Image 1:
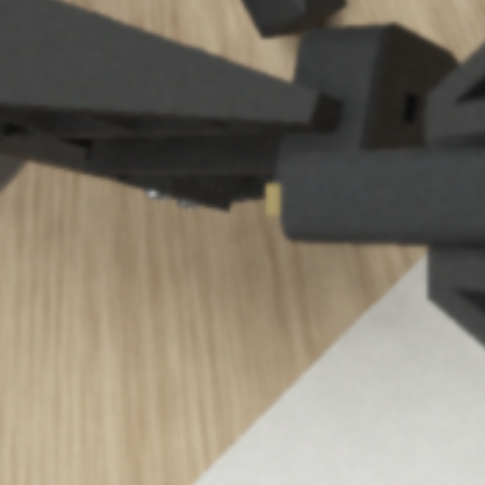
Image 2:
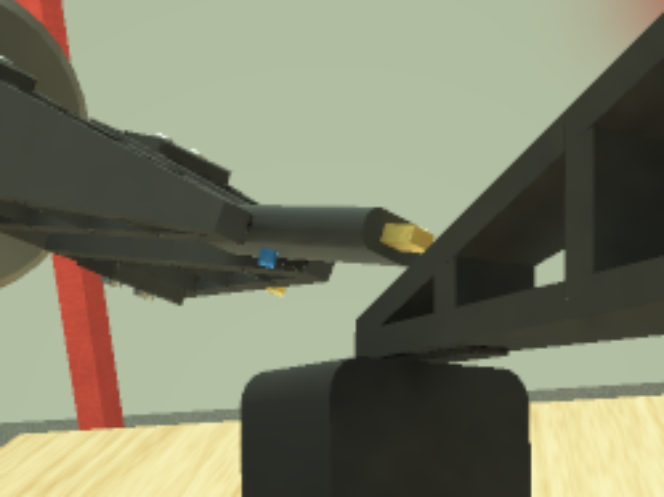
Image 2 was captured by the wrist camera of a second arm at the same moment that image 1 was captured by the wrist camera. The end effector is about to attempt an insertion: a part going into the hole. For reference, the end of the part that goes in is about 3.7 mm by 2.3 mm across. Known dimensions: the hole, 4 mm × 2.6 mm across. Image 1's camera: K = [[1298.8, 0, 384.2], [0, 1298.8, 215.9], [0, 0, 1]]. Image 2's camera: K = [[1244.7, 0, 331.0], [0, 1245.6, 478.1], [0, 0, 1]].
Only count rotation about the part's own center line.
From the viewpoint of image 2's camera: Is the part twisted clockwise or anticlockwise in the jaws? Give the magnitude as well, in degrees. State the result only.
0°

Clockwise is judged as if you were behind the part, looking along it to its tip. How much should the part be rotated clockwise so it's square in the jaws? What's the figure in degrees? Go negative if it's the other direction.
0

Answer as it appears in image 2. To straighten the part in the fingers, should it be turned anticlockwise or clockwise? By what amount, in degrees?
0°
